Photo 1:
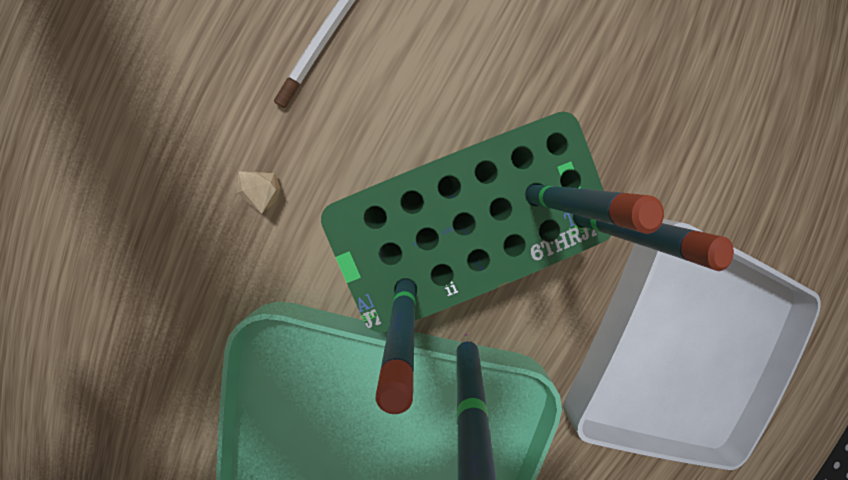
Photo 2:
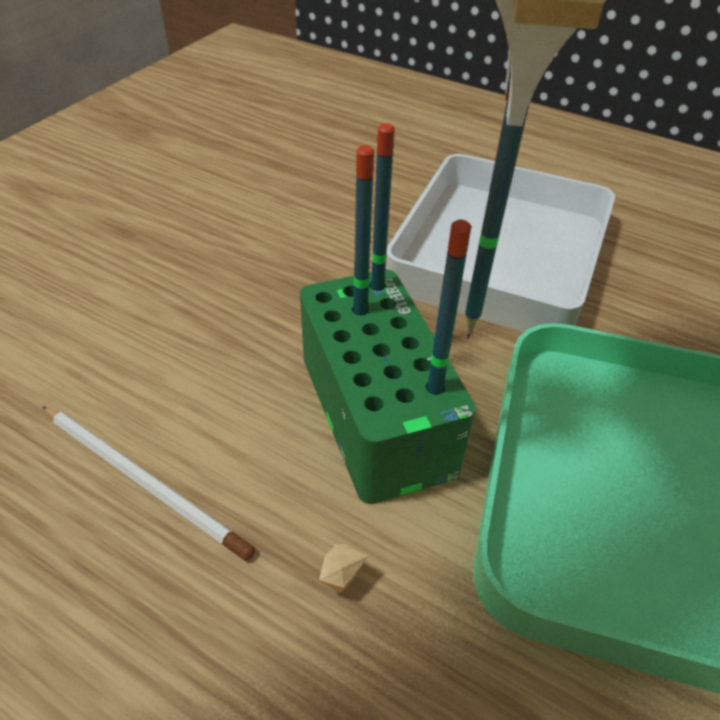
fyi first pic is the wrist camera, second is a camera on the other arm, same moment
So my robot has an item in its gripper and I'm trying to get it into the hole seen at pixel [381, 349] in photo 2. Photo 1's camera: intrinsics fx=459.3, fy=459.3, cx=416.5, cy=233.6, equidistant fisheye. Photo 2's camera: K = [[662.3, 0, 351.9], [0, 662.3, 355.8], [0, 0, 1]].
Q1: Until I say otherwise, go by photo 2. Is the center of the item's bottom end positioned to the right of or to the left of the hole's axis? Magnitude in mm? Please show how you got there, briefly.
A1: Leading end at [467, 338], hole at [381, 349]
Gap along the axis ≈ 9.6 mm
Pushed straight in, it lands at [465, 353]
Its miss has a component of 83.2 px right
Scale that way ≈ 2.16 px/mm
Offset = 83.2 / 2.16 = 38.5 mm
So: right, 38.5 mm
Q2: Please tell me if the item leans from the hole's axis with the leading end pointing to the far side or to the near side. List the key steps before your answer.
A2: If it were straight, the item would be seen about 46° from end-on
It's seen about 42° from end-on
Its back end leans 46 - 42 = 4° to the near side, so its leading end points to the far side
So: far side
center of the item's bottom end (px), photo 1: [466, 334]
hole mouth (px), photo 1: [464, 224]
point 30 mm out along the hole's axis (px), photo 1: [474, 234]
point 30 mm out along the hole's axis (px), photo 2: [384, 301]
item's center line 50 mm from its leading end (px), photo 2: [485, 256]
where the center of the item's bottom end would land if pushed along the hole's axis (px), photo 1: [463, 326]
